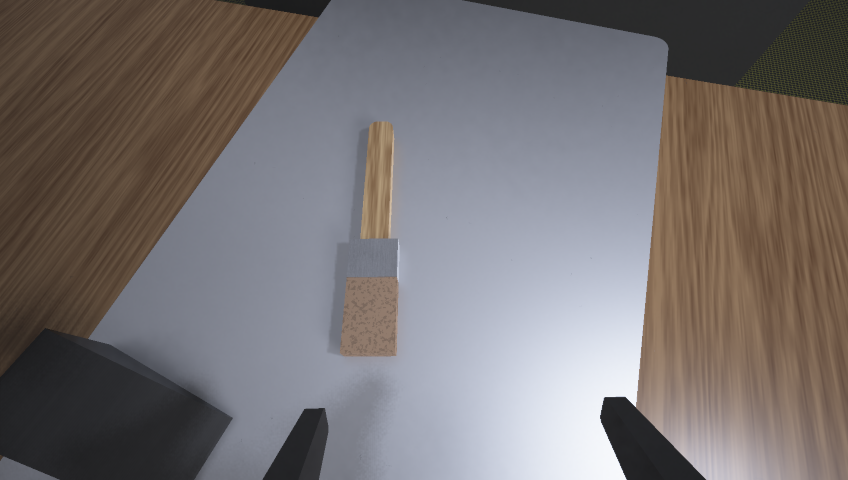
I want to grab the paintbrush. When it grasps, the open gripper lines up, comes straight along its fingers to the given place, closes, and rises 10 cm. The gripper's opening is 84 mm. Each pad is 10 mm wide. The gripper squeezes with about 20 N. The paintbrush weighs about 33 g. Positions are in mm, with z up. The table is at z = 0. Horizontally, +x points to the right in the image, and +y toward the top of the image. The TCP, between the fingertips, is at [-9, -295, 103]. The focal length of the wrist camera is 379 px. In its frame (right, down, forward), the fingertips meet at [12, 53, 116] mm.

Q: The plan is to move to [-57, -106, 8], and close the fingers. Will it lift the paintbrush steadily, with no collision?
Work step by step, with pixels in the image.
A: Open fingertips: [323, 143] and [434, 139]
Their height above the table: 8 mm
Way in: clear.
The fingers overlap it by 12 mm from their tips.
Width at the pads: 17 mm
Once gripped, the pads press on it head-on.
Weight: about 33 g
Center of mass: [375, 237]
The pads can hold that.
Answer: Yes.
